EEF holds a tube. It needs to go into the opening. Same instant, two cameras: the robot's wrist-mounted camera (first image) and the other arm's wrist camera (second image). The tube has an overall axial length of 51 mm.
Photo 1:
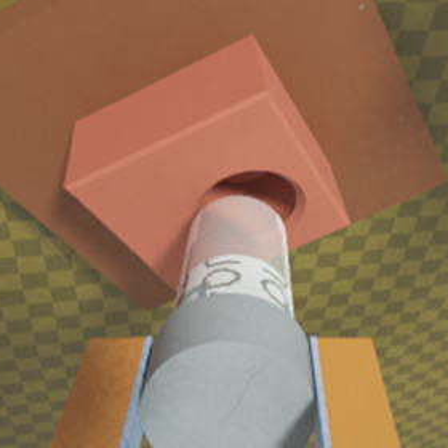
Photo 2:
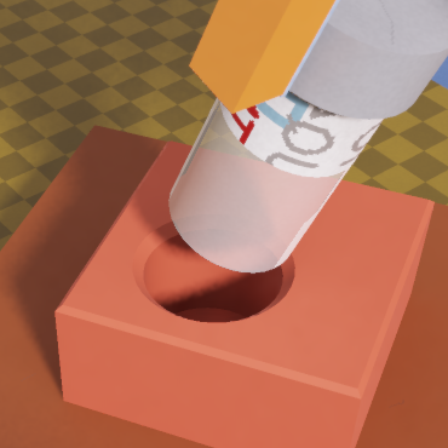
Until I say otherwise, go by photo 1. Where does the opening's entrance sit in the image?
(250, 210)
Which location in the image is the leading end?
(237, 237)
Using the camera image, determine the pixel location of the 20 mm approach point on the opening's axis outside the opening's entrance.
(262, 277)
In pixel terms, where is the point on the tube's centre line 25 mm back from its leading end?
(234, 305)
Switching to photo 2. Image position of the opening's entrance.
(213, 265)
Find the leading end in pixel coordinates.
(230, 221)
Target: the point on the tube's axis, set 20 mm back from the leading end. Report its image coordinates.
(277, 141)
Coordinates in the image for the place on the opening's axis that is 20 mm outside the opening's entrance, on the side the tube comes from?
(218, 174)
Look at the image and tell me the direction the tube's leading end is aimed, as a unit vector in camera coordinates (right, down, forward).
[-0.28, 0.49, 0.83]
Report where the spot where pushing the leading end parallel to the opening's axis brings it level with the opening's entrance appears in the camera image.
(228, 253)
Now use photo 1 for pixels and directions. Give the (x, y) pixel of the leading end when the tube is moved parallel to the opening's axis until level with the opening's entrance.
(234, 214)
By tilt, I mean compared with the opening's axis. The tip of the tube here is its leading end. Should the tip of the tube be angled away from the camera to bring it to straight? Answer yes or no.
no
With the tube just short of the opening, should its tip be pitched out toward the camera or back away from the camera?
Out toward the camera
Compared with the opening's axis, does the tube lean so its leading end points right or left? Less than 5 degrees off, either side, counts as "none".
right
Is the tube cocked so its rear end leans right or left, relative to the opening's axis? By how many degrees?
6 degrees left
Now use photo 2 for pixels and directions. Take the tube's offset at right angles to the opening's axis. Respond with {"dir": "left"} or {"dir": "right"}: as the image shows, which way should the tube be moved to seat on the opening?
{"dir": "left"}
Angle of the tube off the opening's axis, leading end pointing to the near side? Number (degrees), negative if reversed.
-7
